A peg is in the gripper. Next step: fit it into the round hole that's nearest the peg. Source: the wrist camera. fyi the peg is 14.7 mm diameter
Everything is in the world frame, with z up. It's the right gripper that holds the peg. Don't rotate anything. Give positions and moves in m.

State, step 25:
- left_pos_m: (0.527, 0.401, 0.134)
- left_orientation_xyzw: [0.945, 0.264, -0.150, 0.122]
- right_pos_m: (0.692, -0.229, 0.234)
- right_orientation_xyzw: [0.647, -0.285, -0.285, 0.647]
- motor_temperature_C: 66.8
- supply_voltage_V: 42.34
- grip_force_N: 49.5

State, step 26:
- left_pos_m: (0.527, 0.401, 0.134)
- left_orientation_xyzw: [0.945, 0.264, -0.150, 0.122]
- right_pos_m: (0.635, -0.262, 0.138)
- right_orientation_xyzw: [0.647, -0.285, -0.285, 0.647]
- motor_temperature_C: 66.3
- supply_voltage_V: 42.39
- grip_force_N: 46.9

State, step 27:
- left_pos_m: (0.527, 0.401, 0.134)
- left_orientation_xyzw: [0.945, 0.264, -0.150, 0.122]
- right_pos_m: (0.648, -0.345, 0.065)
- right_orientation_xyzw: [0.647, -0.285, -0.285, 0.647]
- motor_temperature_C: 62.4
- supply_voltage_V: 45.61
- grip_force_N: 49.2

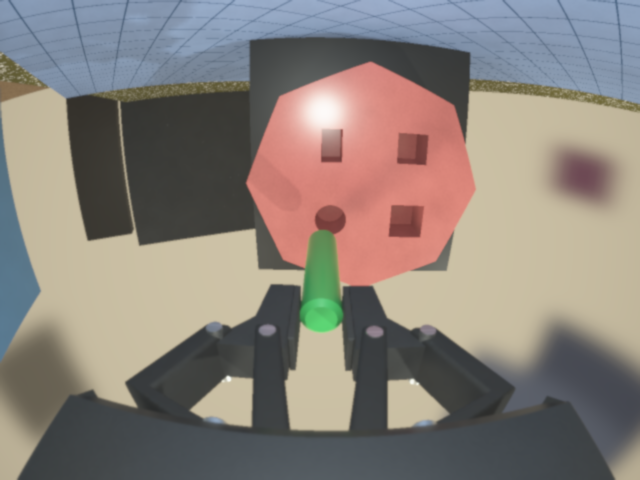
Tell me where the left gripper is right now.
(0.527, 0.401, 0.134)

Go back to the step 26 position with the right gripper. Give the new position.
(0.635, -0.262, 0.138)

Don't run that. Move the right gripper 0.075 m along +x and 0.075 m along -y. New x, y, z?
(0.723, -0.420, 0.065)

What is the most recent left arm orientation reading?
[0.945, 0.264, -0.150, 0.122]
